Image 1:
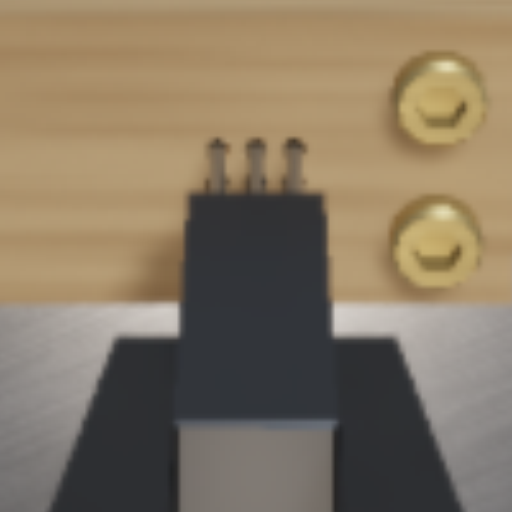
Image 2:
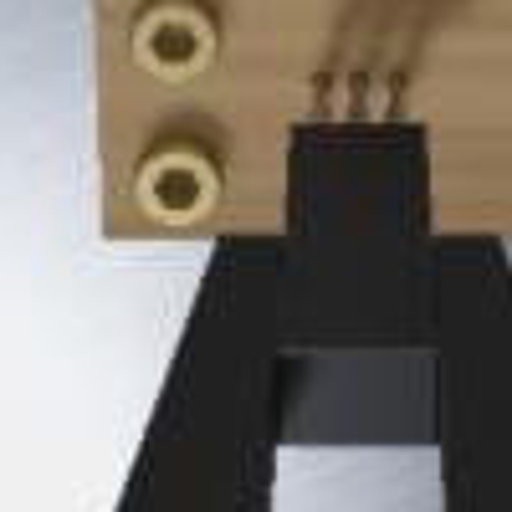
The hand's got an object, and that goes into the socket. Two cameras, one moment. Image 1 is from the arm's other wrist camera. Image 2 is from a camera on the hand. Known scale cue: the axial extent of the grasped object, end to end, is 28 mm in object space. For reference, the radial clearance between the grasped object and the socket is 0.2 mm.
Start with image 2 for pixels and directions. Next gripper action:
It's lined up and straight, so guide it straight in.
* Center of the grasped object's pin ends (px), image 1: (256, 168)
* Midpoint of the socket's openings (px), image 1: (255, 167)
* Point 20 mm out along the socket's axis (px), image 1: (255, 369)
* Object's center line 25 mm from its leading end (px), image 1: (255, 433)
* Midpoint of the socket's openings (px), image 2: (358, 98)
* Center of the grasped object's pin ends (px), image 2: (358, 99)
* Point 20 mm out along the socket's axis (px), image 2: (359, 297)
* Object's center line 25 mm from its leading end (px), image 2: (358, 362)
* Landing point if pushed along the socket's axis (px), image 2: (358, 98)
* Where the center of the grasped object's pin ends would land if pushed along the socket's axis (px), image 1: (256, 166)

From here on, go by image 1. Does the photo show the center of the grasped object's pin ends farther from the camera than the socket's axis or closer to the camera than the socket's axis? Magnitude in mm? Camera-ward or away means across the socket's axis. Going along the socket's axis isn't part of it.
0.0 mm

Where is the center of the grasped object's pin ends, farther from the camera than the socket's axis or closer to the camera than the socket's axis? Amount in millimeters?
0.0 mm
